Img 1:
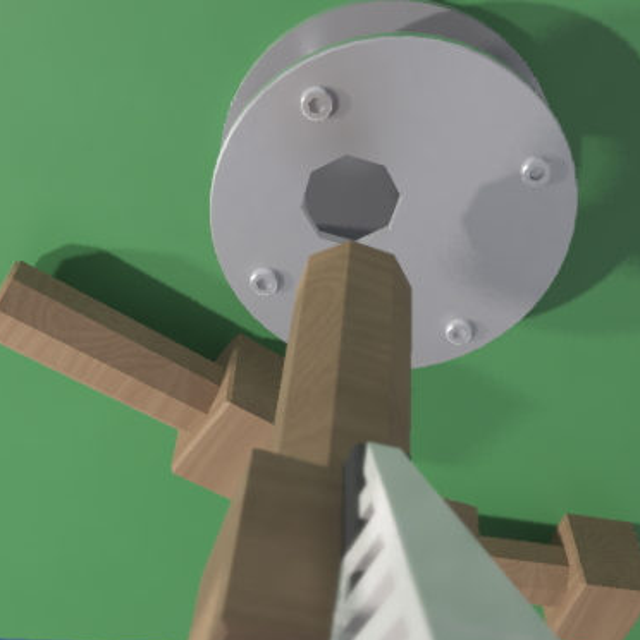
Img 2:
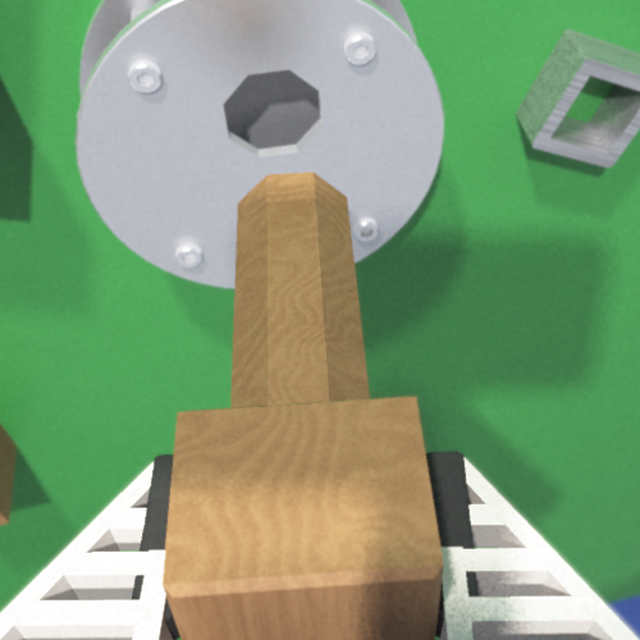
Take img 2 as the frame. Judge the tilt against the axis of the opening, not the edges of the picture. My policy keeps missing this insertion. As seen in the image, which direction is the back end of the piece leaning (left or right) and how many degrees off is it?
Left, 6 degrees
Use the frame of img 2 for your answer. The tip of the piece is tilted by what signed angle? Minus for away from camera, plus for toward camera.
-3°
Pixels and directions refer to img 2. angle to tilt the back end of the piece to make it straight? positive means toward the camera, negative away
-3°
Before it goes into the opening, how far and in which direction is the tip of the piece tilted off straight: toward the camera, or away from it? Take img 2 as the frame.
3° away from the camera
